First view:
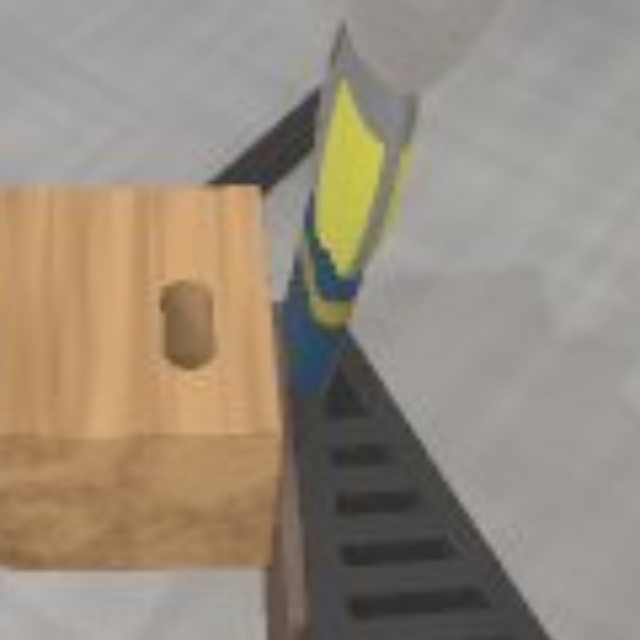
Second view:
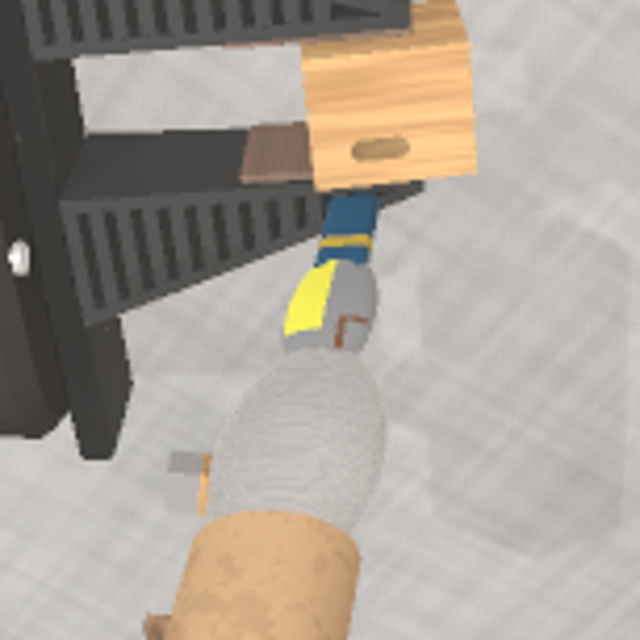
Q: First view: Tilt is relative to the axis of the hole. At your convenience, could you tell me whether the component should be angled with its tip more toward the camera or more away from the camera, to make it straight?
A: Toward
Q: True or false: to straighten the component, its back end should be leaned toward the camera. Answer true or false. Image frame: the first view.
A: false
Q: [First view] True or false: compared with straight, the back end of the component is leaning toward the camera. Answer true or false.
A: true
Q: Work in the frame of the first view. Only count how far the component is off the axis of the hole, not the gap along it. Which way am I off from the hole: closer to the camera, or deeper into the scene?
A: Closer to the camera.
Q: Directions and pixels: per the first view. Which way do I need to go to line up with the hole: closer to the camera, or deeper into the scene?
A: Deeper into the scene.
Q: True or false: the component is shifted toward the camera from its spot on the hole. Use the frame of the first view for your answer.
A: True
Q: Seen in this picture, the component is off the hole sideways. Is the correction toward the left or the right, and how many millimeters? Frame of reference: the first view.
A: Toward the left, 7.8 mm
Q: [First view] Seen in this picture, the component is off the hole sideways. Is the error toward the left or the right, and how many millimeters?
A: Toward the right, 7.8 mm
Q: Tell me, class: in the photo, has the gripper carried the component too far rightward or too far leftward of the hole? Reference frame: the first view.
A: It has carried it too far rightward.
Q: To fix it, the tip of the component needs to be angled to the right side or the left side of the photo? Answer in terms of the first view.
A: It needs to be angled to the right side.
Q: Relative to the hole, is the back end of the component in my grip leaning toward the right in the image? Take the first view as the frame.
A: Yes
